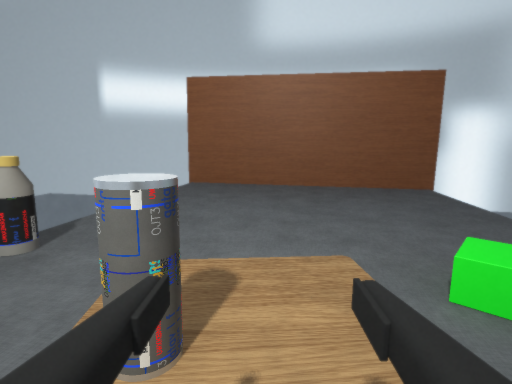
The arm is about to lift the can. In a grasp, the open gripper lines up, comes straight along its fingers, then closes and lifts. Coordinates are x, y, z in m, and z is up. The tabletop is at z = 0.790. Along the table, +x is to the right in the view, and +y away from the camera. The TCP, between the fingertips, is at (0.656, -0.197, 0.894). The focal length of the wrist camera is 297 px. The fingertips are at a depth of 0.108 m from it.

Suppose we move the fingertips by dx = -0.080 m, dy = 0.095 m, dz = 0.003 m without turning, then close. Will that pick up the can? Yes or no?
Yes

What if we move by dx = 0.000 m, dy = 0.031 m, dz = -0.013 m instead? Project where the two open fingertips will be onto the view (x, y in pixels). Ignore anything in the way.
(189, 282) and (329, 285)

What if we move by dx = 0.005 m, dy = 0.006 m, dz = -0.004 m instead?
(187, 291) and (359, 295)

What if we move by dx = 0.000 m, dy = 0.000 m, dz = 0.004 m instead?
(169, 278) and (352, 282)

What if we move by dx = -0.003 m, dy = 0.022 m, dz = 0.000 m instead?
(177, 264) and (328, 267)
